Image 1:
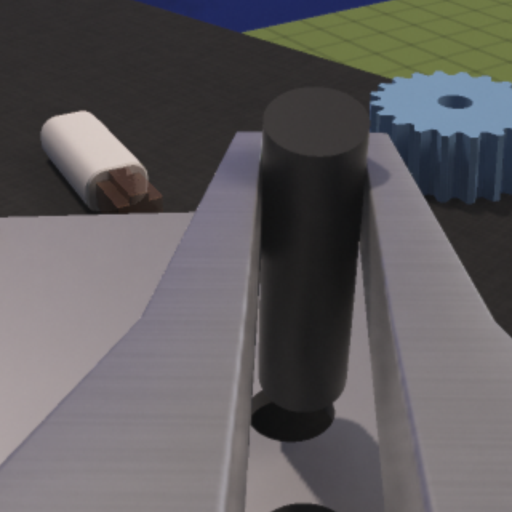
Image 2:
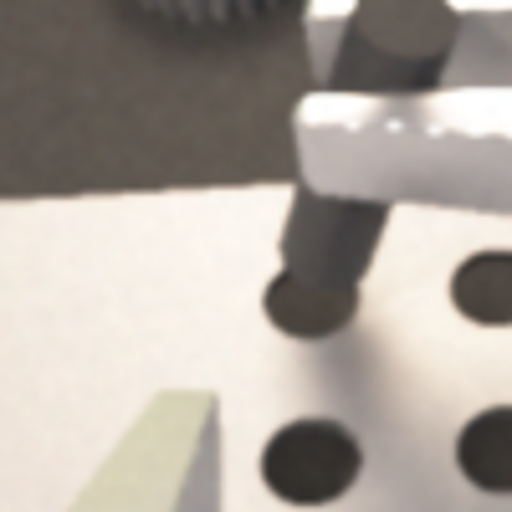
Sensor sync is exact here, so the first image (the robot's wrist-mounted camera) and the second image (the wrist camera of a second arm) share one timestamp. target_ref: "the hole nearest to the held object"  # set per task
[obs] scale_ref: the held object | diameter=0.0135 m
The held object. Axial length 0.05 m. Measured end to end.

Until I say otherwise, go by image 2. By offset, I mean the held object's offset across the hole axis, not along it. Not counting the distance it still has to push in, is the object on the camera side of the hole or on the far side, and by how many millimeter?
On the far side, 1.1 mm.
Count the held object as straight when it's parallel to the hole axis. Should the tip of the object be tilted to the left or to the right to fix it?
The tip should be tilted to the right.
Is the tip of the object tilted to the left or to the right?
The tip is tilted to the left.
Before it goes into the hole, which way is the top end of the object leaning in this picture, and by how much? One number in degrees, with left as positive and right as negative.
-16°
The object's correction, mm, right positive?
-3.0 mm
